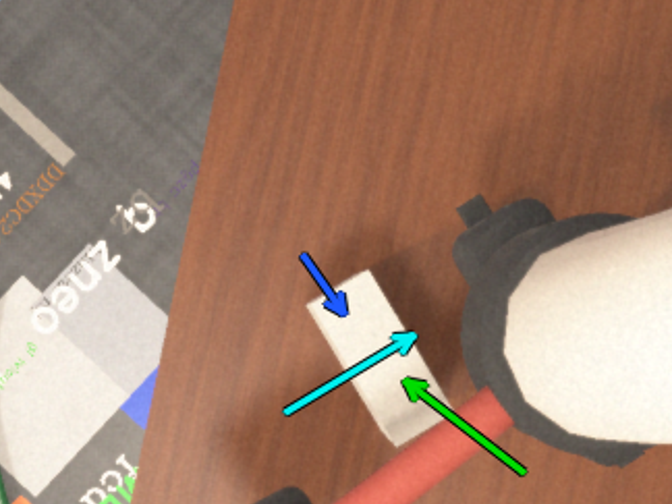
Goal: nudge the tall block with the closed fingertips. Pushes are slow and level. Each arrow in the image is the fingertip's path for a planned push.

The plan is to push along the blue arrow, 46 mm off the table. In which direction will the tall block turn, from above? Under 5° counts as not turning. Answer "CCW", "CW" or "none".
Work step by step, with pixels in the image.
The push goes from (303, 256) to (343, 312).
In the image, it goes mostly down.
The center of mass is at (375, 355).
The push's line passes through the center of mass.
Pushing down, through the center of mass, slides it with almost no turn.
Answer: none
